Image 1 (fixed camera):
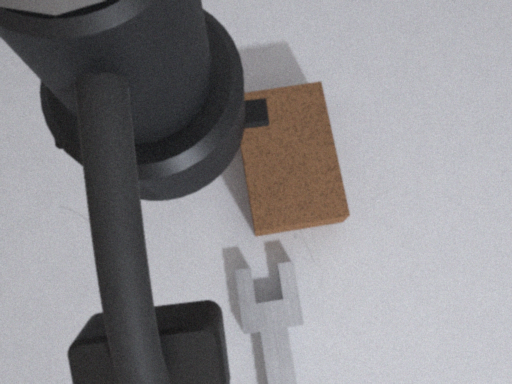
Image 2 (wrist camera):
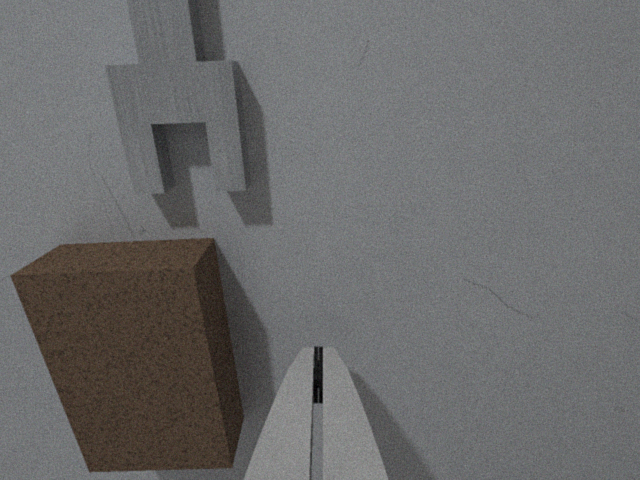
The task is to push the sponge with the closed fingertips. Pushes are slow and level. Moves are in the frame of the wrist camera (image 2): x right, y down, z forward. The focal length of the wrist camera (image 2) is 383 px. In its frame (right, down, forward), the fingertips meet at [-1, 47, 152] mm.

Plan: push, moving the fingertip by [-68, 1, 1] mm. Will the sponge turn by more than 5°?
No.

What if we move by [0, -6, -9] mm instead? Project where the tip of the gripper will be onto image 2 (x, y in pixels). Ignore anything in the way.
[318, 348]

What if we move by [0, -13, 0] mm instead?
[318, 324]
